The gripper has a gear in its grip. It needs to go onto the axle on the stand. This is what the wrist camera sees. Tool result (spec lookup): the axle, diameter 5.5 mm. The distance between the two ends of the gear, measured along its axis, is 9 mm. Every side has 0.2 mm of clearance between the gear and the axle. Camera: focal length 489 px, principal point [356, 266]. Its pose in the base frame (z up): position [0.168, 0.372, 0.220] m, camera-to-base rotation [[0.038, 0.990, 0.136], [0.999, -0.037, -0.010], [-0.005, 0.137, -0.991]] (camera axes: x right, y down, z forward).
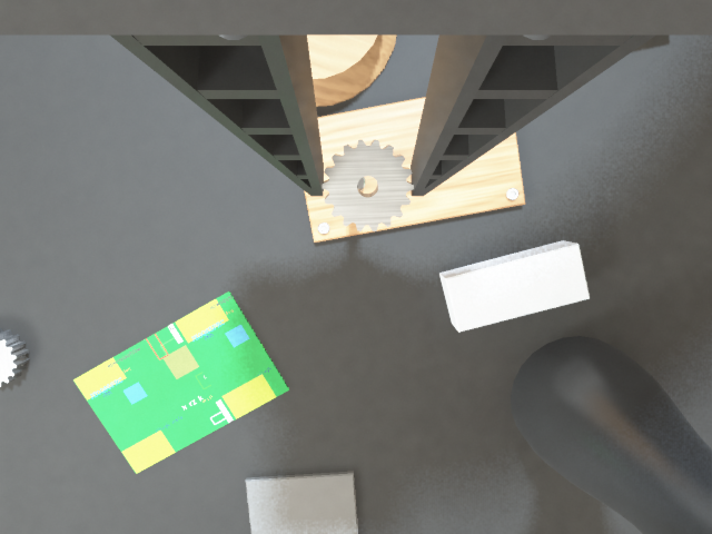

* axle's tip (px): [356, 182]
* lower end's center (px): [367, 183]
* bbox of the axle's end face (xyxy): [349, 174, 364, 189]
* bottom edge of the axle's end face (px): [356, 189]
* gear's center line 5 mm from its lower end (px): [367, 185]
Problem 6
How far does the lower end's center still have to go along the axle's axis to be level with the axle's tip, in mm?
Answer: Hard to tell when looking along the axis: about 1 to 17 mm. A look from the side would help.
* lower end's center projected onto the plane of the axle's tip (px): [366, 184]
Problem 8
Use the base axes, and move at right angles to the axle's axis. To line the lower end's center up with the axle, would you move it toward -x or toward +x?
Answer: -x
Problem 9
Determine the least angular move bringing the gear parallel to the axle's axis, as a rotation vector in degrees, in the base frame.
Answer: [0, -7, 0]
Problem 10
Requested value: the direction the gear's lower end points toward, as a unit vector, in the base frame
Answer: [-0.13, 0.00, -0.99]
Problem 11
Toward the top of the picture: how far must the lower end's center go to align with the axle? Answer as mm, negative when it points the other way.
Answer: 0.6
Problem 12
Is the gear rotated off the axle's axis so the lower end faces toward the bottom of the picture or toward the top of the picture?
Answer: up
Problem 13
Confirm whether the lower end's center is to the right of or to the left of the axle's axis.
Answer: right
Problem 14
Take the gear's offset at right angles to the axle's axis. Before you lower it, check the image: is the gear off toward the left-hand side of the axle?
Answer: No
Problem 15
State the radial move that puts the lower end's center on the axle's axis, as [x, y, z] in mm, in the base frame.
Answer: [-0.7, -3.1, 0.0]
